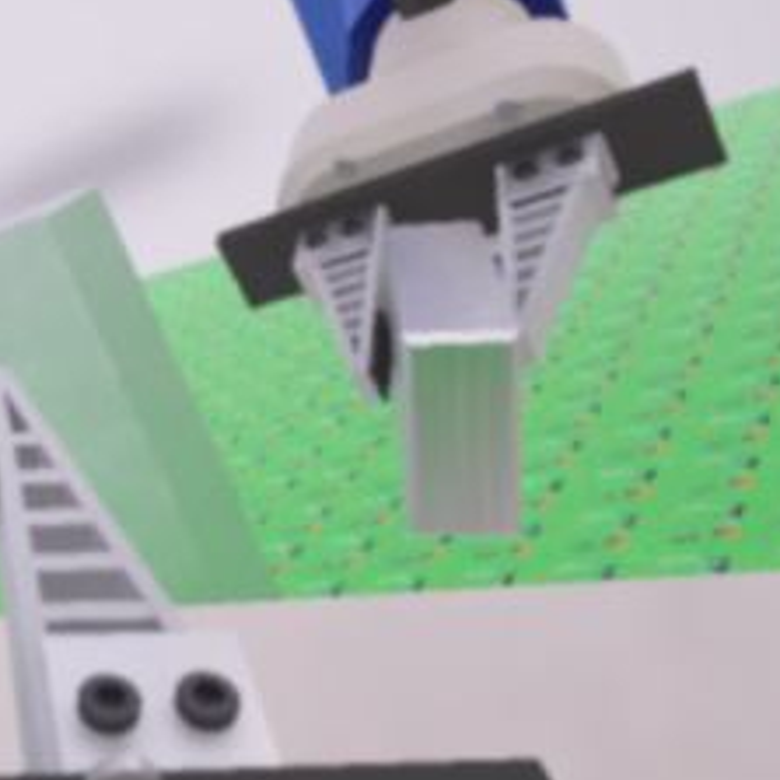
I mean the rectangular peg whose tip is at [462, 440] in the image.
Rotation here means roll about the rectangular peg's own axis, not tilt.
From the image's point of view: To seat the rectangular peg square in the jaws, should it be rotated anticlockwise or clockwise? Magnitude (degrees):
19 degrees anticlockwise

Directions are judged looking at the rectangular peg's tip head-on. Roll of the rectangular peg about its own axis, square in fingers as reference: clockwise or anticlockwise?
Clockwise

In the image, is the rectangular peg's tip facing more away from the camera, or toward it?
Toward

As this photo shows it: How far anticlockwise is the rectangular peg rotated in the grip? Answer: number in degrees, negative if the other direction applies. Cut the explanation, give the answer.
-19

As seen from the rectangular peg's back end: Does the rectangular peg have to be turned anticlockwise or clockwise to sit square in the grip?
Clockwise
